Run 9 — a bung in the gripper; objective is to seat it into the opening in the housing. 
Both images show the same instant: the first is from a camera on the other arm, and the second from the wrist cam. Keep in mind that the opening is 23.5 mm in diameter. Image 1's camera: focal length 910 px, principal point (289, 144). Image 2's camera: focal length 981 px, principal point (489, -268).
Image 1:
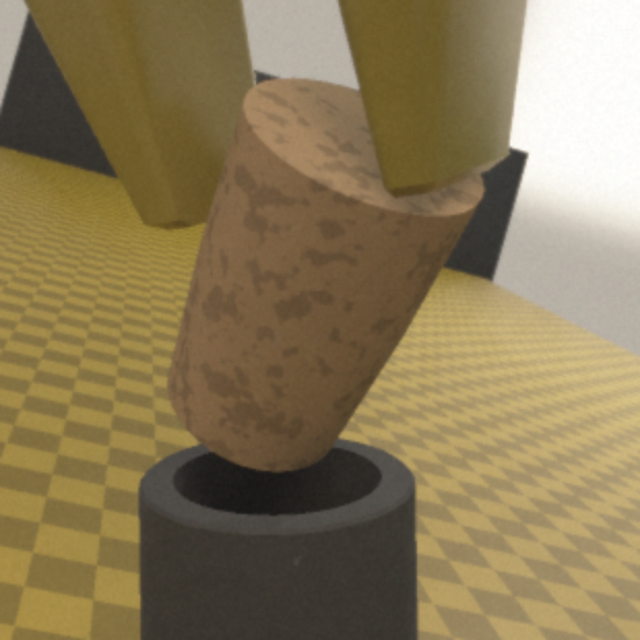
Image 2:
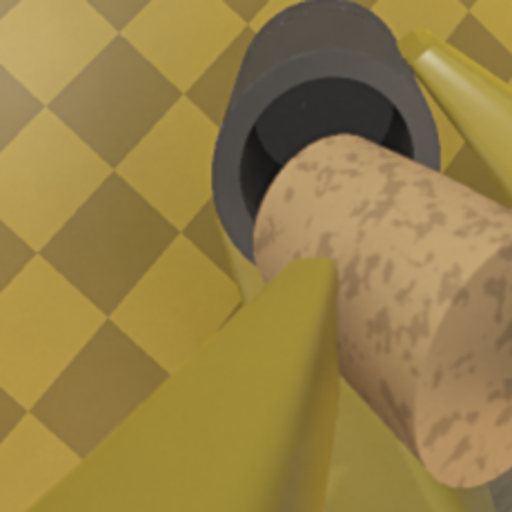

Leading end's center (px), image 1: (254, 399)
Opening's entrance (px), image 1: (277, 474)
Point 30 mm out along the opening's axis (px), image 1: (273, 208)
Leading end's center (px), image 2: (324, 214)
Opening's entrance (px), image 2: (328, 166)
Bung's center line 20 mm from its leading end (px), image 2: (423, 290)
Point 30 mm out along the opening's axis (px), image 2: (334, 254)
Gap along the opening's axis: 9.1 mm
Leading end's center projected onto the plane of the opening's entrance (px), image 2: (323, 190)
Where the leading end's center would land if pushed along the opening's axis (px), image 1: (255, 481)

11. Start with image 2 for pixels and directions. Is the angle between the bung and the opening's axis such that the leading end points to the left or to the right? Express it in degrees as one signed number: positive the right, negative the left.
-31

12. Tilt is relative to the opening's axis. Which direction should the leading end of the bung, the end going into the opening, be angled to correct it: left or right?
right

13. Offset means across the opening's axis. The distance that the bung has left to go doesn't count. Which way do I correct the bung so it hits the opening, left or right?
right

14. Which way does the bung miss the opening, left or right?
left

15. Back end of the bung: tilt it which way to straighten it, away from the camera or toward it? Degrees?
Toward the camera, 13°

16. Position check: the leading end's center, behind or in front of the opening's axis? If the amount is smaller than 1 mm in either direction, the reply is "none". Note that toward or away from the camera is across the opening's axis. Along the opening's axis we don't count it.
Behind

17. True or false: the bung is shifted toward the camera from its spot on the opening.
False
